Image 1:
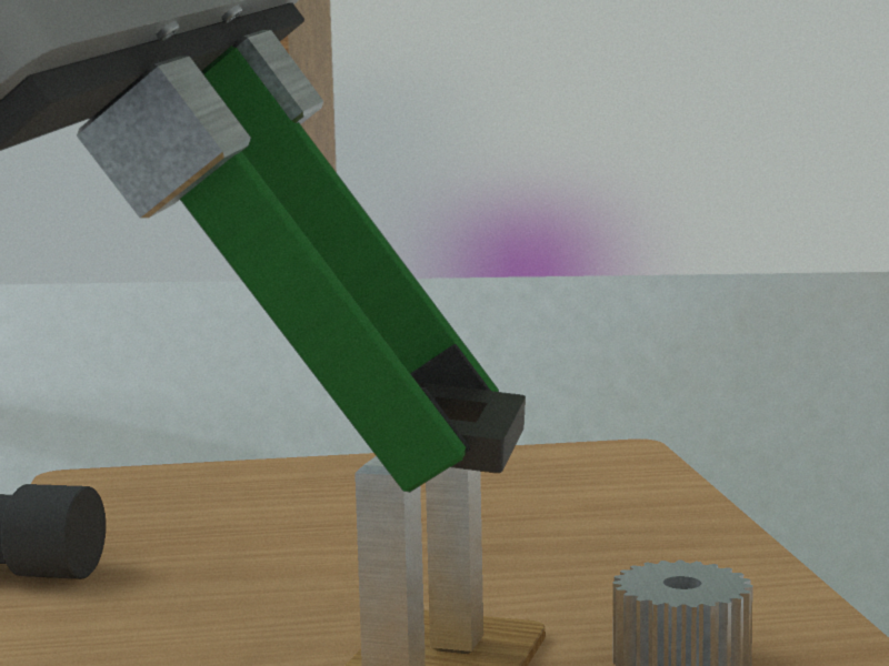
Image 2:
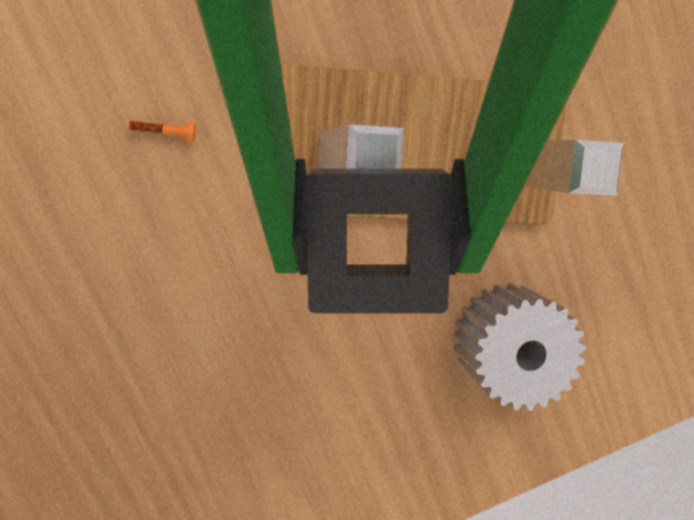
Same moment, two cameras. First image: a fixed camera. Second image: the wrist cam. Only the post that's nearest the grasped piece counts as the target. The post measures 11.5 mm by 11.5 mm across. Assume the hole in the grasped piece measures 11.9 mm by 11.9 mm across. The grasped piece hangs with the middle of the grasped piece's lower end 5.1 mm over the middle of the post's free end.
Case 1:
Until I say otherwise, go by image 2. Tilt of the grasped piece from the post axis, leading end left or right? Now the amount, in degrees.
right, 8.4°
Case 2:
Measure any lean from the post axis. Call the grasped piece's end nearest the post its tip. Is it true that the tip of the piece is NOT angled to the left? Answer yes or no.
yes
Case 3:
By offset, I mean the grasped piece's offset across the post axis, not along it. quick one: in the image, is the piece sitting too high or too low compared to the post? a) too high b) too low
b
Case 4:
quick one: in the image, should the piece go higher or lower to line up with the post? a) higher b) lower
a
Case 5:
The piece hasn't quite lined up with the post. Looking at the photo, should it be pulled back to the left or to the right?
It should be pulled back to the right.
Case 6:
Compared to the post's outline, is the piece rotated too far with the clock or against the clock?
against
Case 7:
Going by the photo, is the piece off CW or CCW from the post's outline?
It's off 3.8° CCW.
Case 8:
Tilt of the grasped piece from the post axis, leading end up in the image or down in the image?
up
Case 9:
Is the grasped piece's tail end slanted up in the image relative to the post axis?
no
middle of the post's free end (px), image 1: [387, 461]
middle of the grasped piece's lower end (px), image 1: [454, 442]
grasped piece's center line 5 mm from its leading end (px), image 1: [455, 422]
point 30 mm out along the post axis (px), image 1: [383, 330]
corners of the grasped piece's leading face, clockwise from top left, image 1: [411, 413], [525, 427], [501, 474], [379, 458]
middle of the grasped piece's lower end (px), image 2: [376, 235]
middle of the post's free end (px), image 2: [376, 154]
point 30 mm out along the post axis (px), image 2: [412, 156]
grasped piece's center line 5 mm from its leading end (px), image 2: [378, 242]
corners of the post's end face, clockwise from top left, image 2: [357, 132], [398, 135], [395, 176], [354, 174]
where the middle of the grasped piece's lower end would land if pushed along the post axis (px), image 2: [372, 232]
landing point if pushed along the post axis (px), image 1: [455, 465]
